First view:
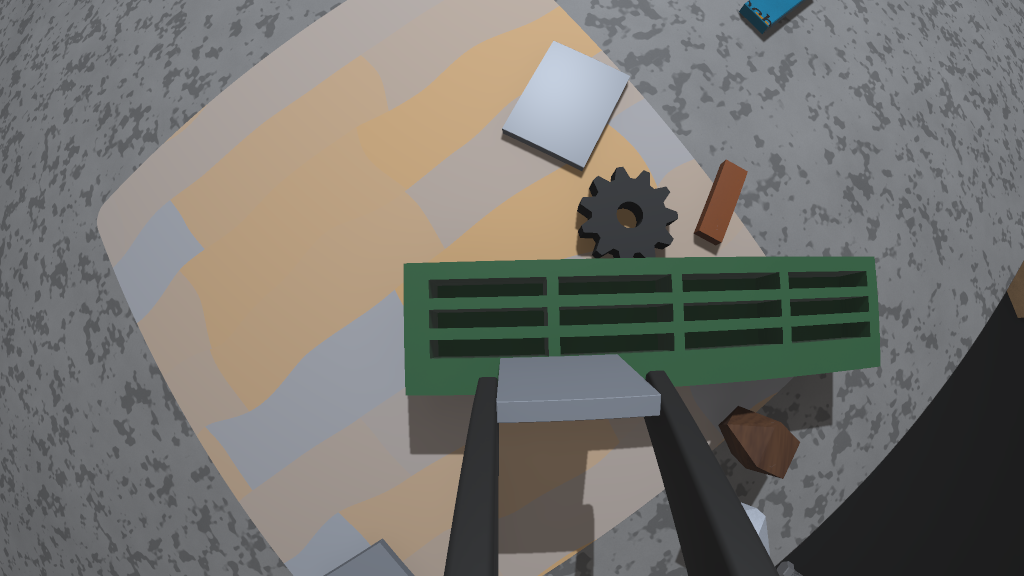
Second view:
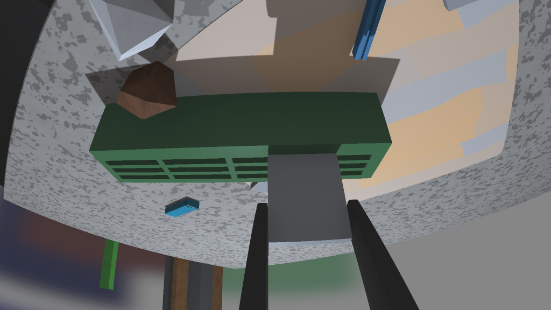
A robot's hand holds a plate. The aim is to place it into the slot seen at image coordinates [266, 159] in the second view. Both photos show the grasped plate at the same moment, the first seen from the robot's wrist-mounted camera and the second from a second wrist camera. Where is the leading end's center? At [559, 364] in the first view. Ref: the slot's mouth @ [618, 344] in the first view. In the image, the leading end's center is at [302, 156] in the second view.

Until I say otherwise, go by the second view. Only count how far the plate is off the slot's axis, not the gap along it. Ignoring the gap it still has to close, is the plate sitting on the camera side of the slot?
Yes
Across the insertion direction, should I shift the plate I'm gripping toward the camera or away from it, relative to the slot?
I should shift it away from the camera.
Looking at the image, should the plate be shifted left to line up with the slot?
Yes
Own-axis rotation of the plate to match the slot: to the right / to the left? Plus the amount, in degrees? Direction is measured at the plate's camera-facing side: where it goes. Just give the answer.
0.0°
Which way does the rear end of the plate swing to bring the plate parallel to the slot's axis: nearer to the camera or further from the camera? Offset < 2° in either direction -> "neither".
Further
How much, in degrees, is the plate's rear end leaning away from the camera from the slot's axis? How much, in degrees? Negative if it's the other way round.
-9.0
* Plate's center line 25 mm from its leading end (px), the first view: [566, 378]
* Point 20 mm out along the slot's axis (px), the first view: [629, 345]
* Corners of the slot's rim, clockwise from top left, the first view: [560, 337], [674, 332], [674, 351], [560, 356]
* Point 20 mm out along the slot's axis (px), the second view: [266, 185]
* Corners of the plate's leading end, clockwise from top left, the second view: [267, 154], [336, 153], [335, 158], [267, 160]
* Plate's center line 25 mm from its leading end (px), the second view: [305, 187]
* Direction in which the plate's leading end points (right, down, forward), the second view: [-0.02, -0.76, 0.64]
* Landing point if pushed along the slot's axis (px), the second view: [301, 154]
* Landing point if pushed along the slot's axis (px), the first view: [558, 363]
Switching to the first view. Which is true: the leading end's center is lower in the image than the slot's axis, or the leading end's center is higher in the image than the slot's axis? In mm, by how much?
8 mm lower
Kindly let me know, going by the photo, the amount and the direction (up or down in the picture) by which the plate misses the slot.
Down, 8 mm
